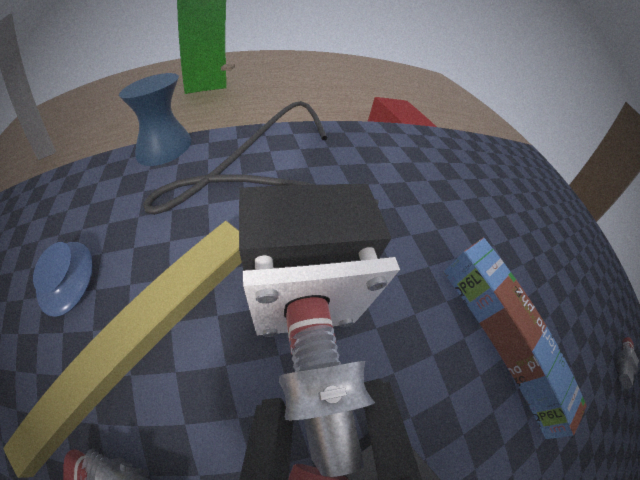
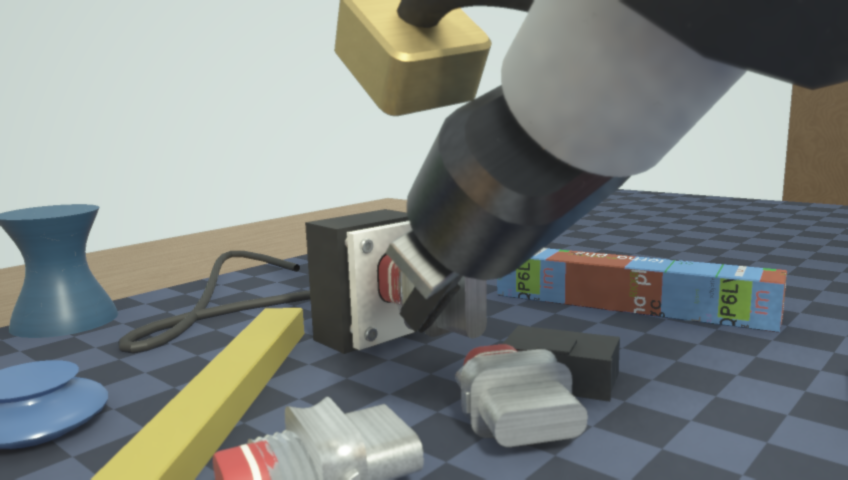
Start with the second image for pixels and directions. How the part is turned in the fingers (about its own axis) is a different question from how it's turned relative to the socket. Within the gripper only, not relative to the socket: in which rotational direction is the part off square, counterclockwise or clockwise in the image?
Clockwise
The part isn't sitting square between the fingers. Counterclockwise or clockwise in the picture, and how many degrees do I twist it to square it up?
Counterclockwise, 18.9°
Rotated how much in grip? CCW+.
-18.9°
